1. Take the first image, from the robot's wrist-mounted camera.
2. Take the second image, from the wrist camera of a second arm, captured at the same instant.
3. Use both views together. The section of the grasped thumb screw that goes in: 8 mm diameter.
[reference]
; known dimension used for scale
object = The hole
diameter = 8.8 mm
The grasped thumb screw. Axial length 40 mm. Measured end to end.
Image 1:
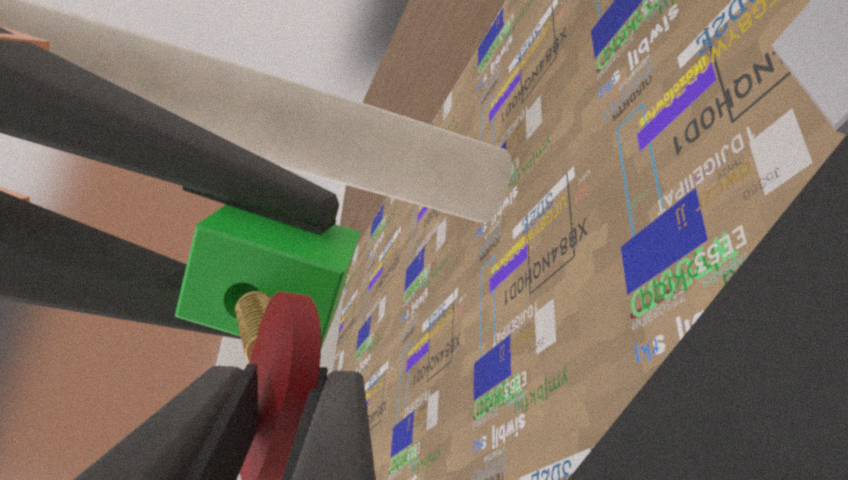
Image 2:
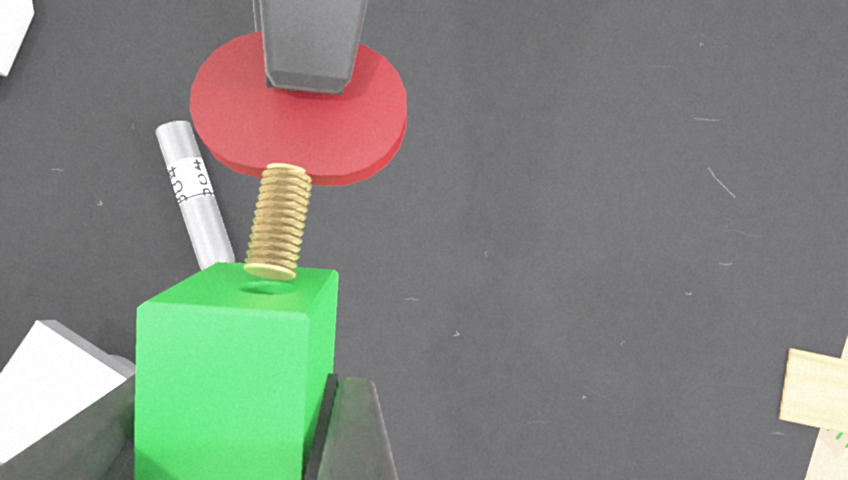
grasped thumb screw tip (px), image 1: (254, 306)
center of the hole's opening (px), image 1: (243, 301)
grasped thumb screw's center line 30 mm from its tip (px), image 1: (277, 395)
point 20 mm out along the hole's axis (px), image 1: (212, 341)
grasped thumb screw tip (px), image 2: (269, 273)
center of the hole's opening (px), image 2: (267, 287)
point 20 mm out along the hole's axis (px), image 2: (273, 150)
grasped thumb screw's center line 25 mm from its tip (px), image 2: (298, 123)
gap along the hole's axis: 1.6 mm
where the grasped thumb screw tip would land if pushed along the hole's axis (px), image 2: (268, 284)
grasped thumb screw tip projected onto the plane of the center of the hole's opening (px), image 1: (256, 304)
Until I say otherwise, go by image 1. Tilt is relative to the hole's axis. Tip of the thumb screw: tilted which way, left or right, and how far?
22° to the left
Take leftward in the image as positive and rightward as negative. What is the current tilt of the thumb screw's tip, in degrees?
22°
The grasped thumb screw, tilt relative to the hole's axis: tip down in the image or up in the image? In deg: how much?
up, 10°
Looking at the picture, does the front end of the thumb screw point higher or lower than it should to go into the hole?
higher
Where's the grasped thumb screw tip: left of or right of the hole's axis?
right
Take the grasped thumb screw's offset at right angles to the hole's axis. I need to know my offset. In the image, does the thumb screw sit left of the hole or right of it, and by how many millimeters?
Right of it, 2.7 mm
